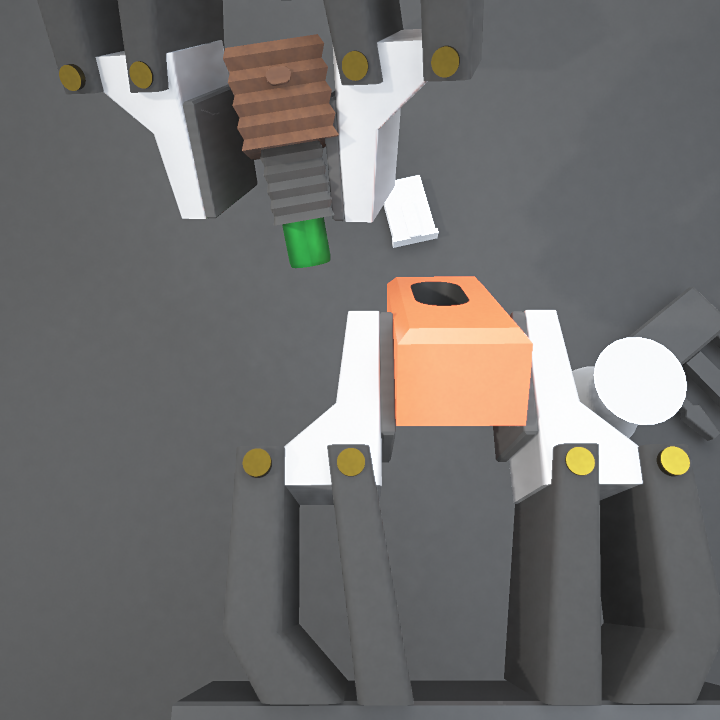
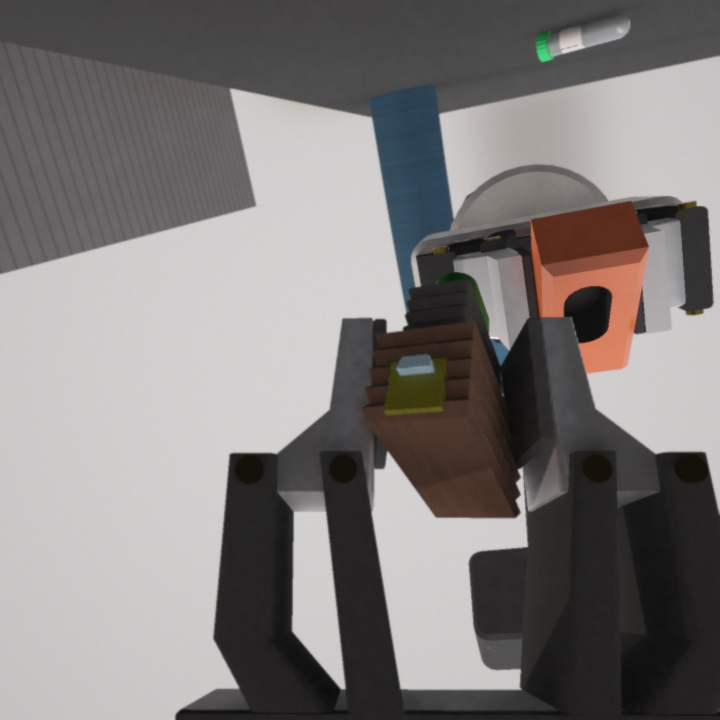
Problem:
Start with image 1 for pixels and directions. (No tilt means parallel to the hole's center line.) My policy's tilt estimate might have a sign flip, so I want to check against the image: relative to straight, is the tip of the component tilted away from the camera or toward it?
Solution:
The tip is tilted toward the camera.
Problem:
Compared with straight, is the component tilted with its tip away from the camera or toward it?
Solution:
It's tilted with its tip toward the camera.
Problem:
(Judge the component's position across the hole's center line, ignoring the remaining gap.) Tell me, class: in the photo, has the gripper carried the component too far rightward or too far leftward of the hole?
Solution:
It has carried it too far leftward.
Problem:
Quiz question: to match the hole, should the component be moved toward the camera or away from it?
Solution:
Toward it
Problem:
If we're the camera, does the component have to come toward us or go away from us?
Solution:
toward us
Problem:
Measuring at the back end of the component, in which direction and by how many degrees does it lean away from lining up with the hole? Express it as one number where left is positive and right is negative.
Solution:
+9°
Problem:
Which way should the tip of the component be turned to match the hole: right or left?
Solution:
Left
